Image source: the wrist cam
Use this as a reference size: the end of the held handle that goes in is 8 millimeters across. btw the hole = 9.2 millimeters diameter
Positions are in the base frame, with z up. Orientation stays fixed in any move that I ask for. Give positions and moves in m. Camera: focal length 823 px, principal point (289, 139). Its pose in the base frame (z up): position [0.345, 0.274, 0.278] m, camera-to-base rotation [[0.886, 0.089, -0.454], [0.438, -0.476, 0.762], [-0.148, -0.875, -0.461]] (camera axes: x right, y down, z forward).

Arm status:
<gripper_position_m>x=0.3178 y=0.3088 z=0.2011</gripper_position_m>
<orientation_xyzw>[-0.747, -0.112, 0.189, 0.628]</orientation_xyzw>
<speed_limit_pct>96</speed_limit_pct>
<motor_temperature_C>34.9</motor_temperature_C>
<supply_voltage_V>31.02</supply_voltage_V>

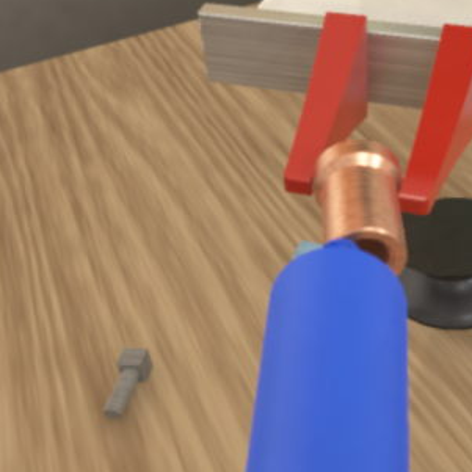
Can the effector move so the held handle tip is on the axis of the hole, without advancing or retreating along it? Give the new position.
x=0.3216 y=0.3110 z=0.1986
